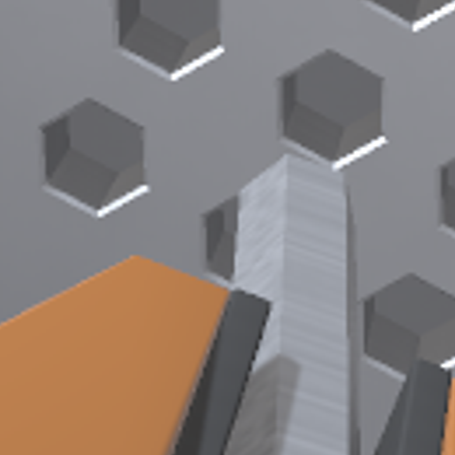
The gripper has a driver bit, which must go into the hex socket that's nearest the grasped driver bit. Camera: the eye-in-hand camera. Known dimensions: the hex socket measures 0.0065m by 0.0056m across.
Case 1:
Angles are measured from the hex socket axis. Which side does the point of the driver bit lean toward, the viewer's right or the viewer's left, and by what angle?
The viewer's left, 6°
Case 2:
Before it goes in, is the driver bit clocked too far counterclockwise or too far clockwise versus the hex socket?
counterclockwise
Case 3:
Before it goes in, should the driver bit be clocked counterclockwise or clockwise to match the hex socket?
clockwise
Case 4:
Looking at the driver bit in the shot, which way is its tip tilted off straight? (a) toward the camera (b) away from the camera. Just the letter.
a
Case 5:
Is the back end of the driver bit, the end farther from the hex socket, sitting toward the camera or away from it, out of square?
Away from it
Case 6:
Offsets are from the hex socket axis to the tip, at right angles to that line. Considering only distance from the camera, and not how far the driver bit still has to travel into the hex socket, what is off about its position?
It is too far from the camera
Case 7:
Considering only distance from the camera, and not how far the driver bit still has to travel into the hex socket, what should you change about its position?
Move it closer to the camera
